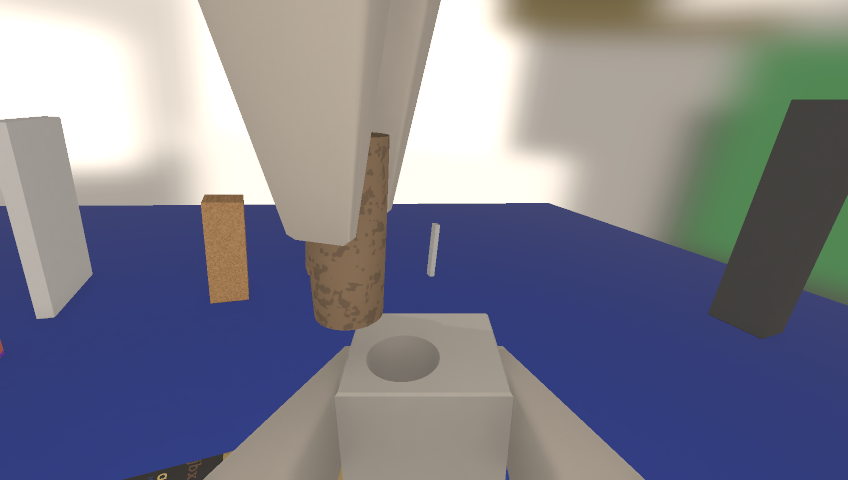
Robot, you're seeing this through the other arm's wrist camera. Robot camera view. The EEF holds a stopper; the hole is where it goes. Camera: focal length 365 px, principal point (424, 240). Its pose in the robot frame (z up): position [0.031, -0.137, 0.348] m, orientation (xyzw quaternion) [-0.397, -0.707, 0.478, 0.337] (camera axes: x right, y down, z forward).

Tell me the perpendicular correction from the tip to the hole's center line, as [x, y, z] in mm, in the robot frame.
[-3.0, 12.6, 1.2]
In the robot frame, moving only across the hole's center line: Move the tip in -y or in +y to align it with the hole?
+y
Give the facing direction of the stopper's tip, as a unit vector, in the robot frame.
[-0.05, 0.04, -1.00]
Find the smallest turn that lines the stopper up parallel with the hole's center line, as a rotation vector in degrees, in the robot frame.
[2, 0, 0]
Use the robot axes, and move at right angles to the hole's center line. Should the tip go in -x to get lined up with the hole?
yes
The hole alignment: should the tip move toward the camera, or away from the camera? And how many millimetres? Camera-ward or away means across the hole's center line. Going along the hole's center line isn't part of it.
toward, 5.0 mm
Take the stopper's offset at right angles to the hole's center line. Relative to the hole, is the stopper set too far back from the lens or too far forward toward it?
Too far back from the lens, 5.0 mm.
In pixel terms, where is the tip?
(349, 311)
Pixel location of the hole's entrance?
(403, 356)
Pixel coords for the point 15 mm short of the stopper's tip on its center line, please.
(347, 252)
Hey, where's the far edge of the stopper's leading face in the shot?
(350, 294)
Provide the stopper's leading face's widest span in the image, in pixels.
69 px
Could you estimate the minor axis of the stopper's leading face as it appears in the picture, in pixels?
35 px
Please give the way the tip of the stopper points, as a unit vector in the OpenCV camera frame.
[-0.04, 0.94, 0.34]
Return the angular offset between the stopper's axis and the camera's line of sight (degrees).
59°
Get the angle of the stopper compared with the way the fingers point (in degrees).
0°
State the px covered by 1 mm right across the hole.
4.2
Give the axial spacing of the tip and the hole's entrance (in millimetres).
10.5 mm
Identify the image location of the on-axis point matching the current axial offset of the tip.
(402, 318)
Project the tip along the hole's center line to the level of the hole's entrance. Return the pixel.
(352, 348)
